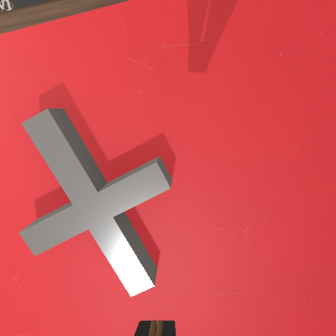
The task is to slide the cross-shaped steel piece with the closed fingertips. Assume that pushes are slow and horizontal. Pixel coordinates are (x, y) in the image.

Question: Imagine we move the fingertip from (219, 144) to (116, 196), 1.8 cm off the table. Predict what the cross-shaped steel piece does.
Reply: It slides along with almost no turn.
